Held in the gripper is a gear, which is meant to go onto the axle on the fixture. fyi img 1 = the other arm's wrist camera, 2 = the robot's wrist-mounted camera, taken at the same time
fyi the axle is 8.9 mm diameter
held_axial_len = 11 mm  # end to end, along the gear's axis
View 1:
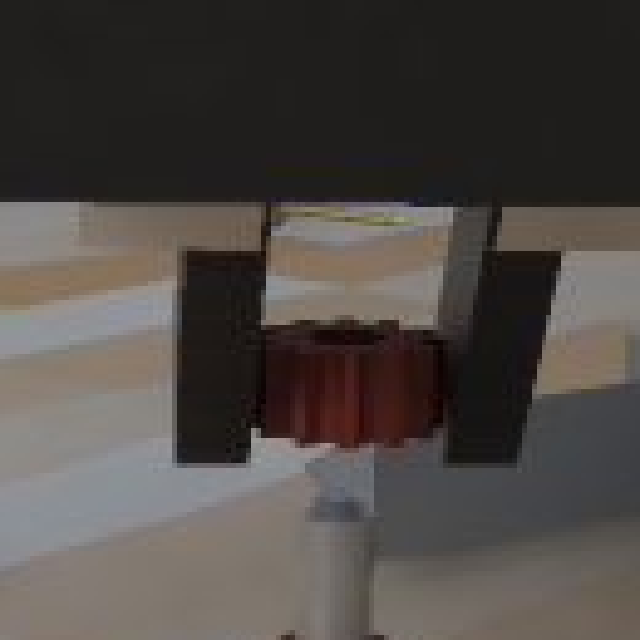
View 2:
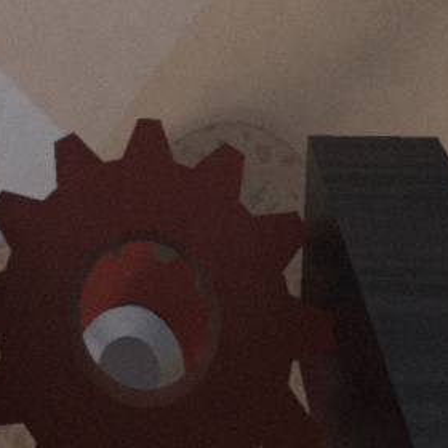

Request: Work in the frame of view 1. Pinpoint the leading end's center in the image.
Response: (345, 426)
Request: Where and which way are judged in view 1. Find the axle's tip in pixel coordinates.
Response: (336, 495)
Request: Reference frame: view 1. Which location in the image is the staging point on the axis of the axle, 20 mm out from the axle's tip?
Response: (341, 326)
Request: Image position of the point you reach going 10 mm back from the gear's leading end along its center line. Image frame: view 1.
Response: (348, 342)
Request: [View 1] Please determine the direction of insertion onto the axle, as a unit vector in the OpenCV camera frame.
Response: [-0.03, 1.00, 0.08]
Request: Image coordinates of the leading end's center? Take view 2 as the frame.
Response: (143, 312)
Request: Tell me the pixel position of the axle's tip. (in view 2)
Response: (128, 373)
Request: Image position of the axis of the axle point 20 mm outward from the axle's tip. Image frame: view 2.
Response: (123, 401)
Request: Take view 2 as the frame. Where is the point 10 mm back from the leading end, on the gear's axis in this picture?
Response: (143, 314)
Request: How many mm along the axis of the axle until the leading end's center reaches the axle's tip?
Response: 7.2 mm
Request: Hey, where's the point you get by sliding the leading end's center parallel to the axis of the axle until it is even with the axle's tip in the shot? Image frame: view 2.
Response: (143, 310)
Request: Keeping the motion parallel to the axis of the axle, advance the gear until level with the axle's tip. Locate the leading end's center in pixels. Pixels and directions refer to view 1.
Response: (344, 486)
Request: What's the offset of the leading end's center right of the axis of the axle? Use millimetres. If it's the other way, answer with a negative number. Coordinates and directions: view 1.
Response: 0.9
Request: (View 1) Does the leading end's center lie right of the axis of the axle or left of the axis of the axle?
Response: right
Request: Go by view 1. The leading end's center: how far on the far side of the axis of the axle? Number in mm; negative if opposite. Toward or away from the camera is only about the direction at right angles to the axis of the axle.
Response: 4.3
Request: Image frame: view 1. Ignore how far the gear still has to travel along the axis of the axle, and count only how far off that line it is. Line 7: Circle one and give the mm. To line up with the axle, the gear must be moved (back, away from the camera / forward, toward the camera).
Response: Forward, toward the camera, 4.3 mm
